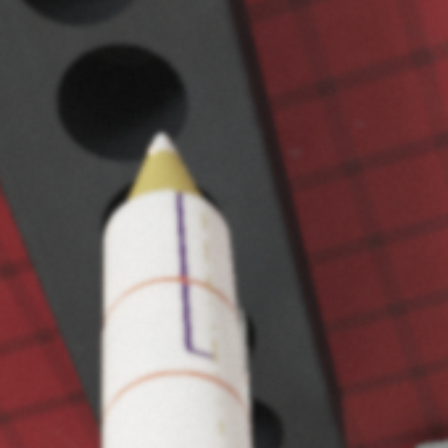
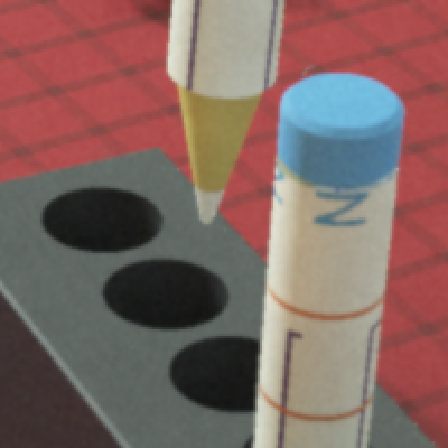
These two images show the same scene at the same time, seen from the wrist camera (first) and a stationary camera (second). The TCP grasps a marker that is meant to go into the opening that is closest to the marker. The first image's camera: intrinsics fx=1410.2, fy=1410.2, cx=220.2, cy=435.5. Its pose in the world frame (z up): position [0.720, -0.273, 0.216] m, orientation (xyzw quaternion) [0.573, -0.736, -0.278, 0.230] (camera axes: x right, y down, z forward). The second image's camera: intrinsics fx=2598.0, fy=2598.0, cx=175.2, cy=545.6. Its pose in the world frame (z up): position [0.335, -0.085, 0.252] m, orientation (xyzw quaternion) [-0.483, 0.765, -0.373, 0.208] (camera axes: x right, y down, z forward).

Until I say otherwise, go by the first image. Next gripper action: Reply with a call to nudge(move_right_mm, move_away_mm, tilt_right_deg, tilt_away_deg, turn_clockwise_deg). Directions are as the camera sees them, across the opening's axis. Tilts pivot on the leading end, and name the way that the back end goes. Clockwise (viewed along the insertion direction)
nudge(-5.9, 1.4, -2, 0, 0)
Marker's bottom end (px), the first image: (162, 139)
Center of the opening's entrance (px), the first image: (122, 104)
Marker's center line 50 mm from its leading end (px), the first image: (173, 370)
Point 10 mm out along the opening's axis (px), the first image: (119, 140)
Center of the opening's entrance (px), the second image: (165, 293)
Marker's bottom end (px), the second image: (206, 221)
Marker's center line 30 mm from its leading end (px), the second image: (224, 40)
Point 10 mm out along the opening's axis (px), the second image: (168, 237)
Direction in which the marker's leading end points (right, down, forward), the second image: [-0.08, 0.77, 0.63]
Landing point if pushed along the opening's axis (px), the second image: (202, 286)
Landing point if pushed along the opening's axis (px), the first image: (163, 98)

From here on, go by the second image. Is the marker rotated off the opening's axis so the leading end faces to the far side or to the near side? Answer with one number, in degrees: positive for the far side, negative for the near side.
-0.3
